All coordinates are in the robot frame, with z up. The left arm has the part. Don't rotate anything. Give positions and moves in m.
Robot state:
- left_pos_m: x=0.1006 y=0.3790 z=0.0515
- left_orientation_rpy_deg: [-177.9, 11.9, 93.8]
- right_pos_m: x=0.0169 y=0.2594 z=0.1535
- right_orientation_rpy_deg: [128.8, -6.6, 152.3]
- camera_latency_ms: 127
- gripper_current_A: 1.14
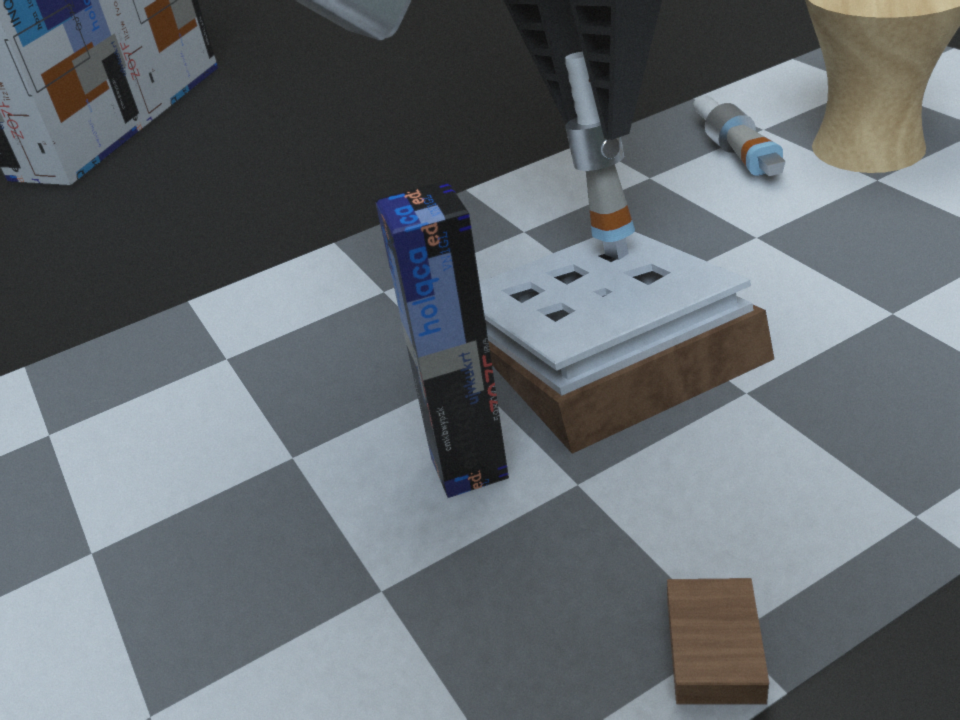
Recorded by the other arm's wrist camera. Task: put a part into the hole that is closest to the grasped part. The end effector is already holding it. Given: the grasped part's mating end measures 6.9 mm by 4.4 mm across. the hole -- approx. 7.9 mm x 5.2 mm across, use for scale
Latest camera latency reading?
127 ms
